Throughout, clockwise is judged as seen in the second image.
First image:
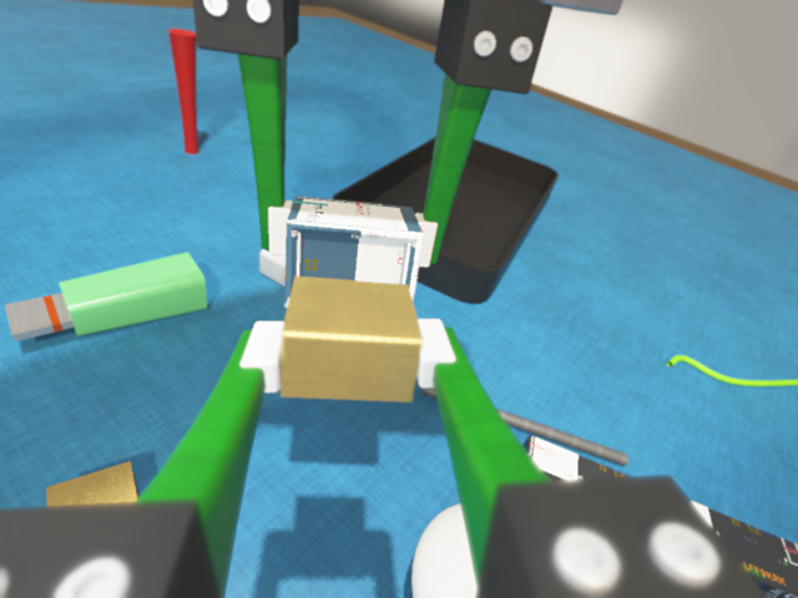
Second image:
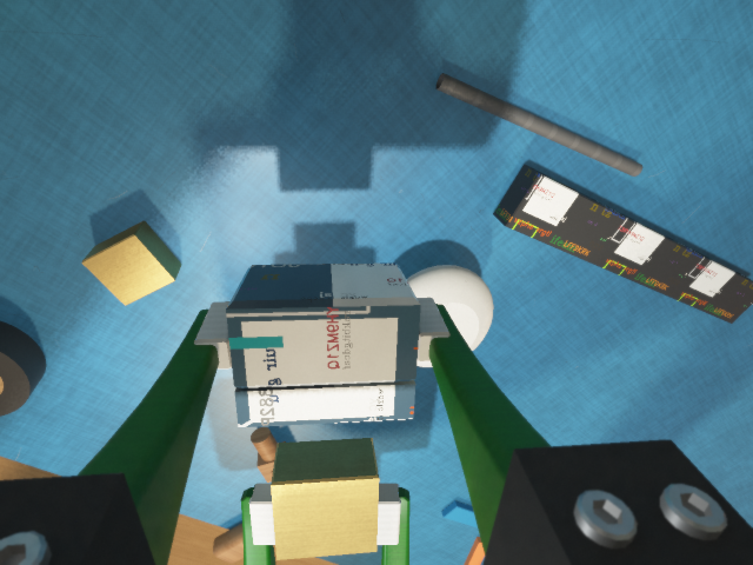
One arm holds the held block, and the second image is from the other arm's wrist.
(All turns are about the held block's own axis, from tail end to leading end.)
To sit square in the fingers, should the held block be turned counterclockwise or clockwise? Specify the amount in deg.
Clockwise, 5 degrees
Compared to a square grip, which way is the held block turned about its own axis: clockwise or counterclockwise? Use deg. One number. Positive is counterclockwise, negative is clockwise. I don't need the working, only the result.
+5
